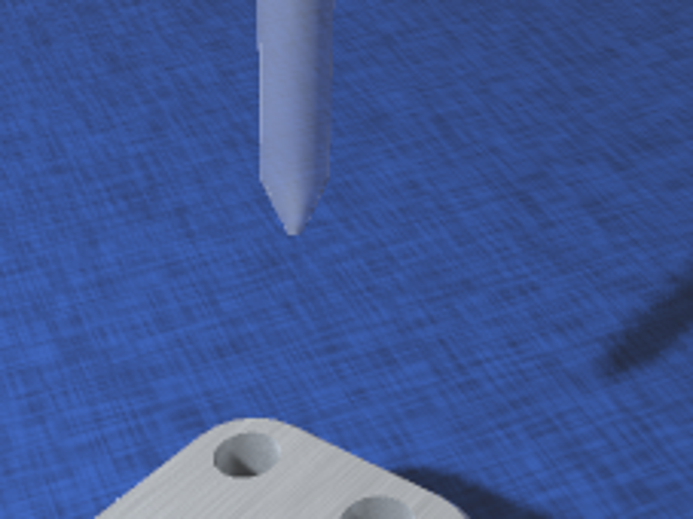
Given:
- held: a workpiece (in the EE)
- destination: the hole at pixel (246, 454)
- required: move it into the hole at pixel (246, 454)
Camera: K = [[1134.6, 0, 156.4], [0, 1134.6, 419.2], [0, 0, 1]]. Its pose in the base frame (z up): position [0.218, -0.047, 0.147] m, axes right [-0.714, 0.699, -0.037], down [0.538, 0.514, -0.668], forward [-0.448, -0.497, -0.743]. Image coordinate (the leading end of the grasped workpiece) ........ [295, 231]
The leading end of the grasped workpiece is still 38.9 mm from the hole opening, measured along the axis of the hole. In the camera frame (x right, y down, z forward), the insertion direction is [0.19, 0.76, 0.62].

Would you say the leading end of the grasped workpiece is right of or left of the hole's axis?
Right
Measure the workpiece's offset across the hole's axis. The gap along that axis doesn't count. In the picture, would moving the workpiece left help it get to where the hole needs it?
Yes
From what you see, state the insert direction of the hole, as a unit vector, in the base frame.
[0.00, 0.22, -0.98]
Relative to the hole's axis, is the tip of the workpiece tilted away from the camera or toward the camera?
Toward
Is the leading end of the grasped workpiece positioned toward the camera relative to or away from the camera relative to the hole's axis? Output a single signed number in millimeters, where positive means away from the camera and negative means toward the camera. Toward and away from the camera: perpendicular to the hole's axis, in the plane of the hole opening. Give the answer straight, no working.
+1
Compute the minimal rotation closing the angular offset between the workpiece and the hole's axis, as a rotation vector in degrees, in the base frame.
[3, 6, 1]
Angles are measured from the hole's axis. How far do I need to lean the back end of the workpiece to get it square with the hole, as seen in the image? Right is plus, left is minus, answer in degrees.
-7°
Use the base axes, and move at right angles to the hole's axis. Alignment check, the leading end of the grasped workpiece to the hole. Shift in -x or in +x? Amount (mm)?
+x, 10 mm
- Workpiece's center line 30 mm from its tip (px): [295, 17]
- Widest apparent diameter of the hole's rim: 68 px
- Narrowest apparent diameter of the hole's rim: 44 px
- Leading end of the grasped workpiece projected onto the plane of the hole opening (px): [322, 439]
